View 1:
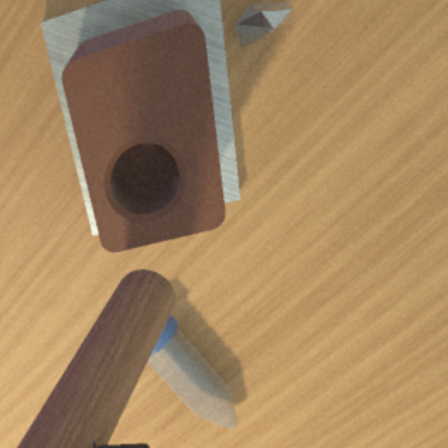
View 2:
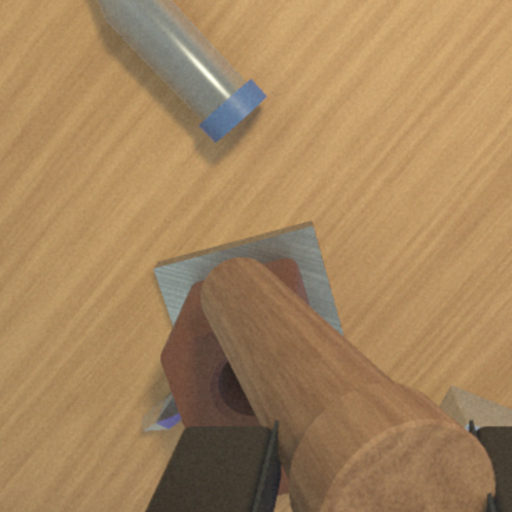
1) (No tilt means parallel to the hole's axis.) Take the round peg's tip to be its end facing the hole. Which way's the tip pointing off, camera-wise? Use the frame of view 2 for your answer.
Away from the camera.

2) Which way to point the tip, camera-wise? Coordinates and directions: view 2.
Toward the camera.

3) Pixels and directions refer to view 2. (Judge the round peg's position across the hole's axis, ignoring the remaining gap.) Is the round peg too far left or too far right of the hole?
left

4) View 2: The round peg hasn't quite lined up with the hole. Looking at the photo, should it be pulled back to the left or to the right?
It should be pulled back to the right.

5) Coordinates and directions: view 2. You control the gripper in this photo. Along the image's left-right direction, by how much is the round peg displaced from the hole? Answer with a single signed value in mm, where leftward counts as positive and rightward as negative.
+8.7 mm

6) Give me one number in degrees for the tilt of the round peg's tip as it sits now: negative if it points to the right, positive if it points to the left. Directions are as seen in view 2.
+15°

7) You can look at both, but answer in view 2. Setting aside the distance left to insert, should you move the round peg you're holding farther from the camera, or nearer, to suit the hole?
Farther
